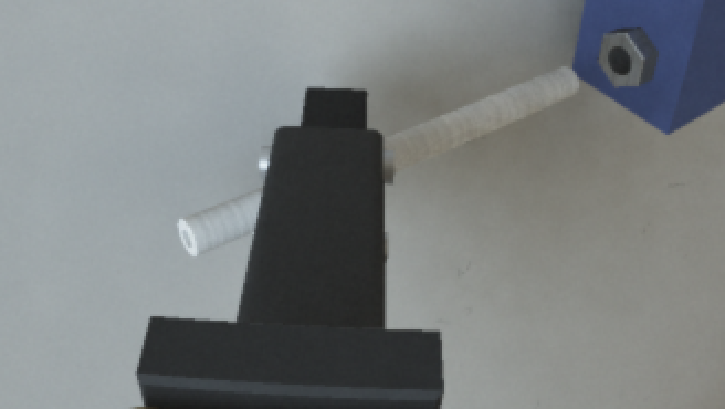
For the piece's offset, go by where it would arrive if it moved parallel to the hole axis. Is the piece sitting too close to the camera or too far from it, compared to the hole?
Too far
